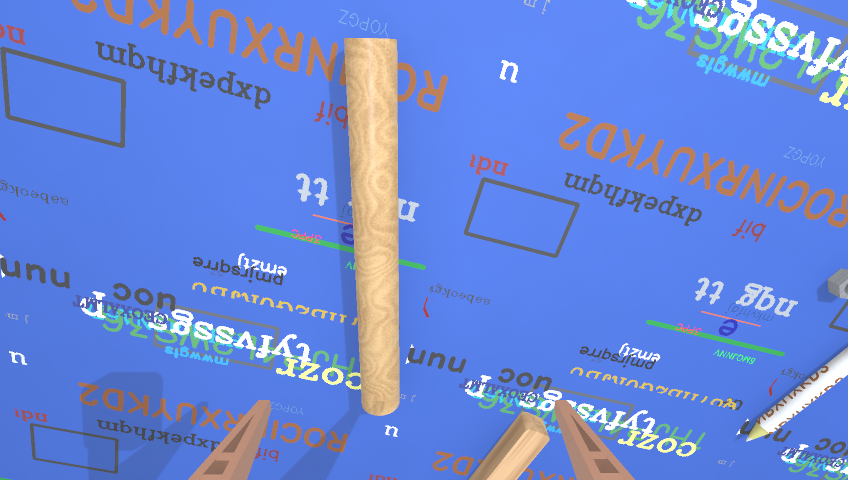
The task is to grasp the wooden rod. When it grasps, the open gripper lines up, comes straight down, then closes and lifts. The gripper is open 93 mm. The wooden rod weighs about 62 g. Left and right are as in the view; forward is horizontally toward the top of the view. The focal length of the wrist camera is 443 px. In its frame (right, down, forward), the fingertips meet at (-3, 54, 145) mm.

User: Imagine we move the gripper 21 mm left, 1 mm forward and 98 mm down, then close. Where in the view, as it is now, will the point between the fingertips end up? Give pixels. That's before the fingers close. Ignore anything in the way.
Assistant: (375, 269)

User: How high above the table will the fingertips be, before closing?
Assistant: 29 mm

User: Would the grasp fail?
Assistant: Yes

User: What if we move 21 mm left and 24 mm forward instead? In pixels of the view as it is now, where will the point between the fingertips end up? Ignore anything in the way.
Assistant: (345, 345)

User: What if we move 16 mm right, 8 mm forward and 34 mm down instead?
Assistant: (454, 325)
